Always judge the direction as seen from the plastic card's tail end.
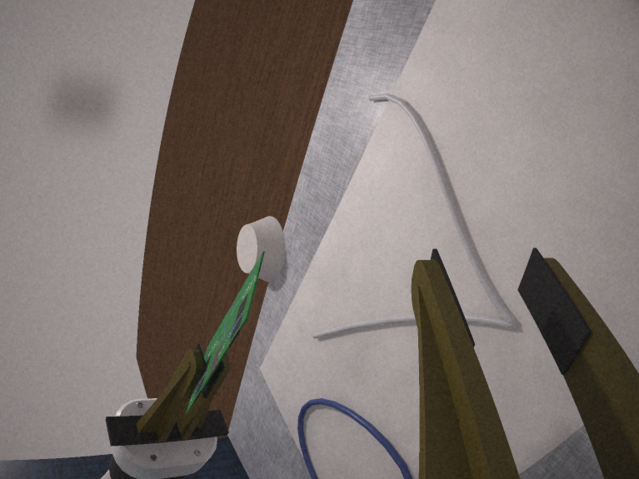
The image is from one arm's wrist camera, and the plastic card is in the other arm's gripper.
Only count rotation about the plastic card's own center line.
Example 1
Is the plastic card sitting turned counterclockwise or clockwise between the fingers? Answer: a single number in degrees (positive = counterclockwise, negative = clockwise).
31

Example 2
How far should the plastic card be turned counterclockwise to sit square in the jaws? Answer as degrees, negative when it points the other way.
-31
